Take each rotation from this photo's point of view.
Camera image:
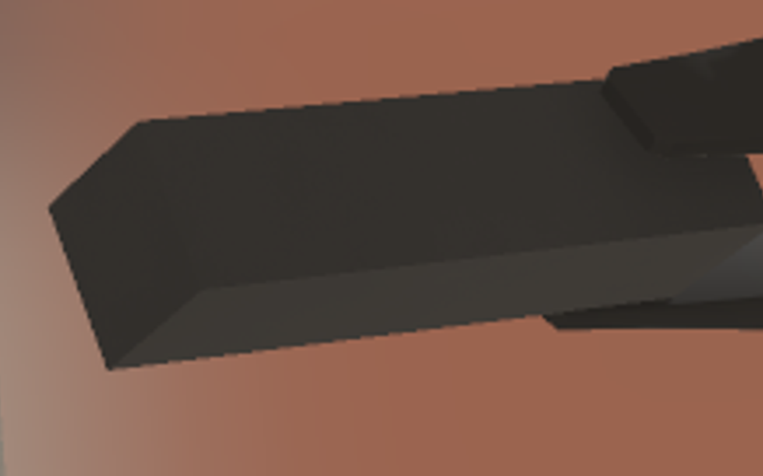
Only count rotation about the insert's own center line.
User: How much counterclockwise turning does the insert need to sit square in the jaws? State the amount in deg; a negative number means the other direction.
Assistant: 19

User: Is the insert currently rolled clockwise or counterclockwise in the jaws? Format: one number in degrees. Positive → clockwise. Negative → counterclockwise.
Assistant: 19
